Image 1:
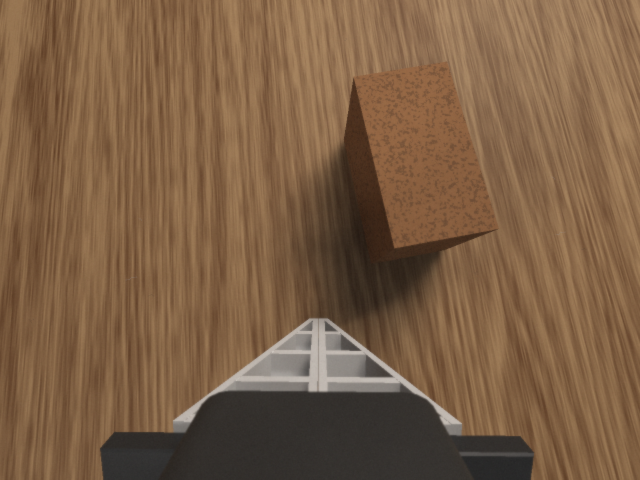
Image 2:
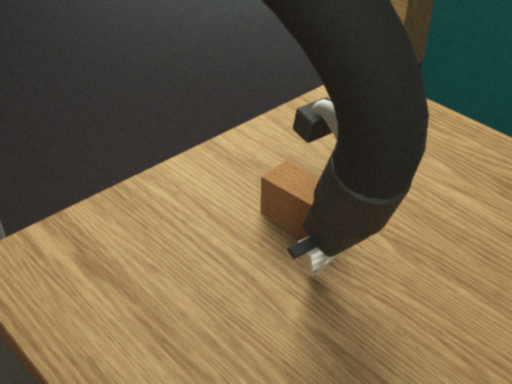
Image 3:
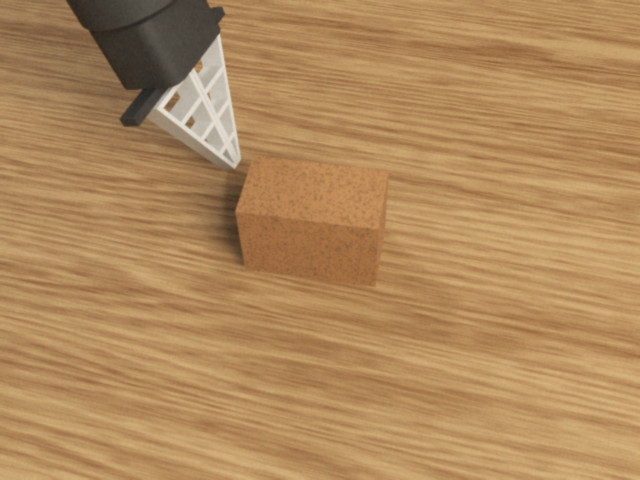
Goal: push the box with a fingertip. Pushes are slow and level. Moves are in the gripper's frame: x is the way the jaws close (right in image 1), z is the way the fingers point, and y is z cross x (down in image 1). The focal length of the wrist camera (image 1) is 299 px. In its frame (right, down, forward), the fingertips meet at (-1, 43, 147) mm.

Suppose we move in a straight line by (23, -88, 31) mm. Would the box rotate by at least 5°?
Yes.

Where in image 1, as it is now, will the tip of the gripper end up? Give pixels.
(362, 154)

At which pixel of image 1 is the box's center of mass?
(404, 174)
